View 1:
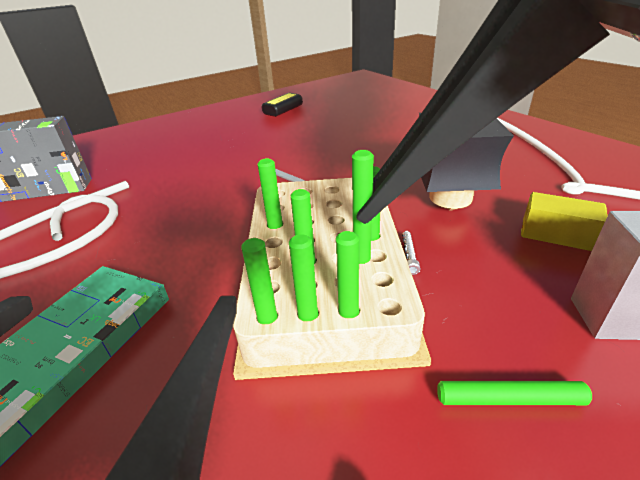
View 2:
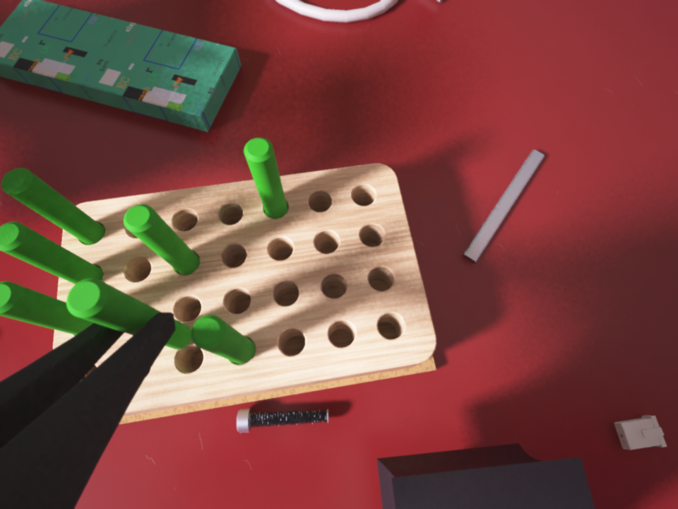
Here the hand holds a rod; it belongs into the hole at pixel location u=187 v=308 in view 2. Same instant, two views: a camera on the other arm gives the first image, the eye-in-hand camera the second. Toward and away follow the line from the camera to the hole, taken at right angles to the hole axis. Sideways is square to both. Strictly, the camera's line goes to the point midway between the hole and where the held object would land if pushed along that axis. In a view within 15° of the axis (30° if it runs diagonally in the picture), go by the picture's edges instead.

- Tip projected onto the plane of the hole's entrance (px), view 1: (361, 260)
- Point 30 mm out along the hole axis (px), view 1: (340, 213)
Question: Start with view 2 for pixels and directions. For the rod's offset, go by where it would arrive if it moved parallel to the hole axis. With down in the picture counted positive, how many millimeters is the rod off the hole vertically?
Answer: 10.8 mm
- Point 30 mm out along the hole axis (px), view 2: (156, 288)
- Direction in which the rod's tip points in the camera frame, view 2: [-0.01, 0.35, 0.94]
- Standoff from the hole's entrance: 0.1 mm
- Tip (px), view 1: (361, 260)
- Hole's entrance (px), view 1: (341, 258)
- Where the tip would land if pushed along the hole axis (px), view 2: (180, 337)
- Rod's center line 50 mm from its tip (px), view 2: (114, 309)
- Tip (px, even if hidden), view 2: (180, 336)
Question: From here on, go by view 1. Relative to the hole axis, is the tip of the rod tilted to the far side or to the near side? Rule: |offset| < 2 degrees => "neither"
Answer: neither
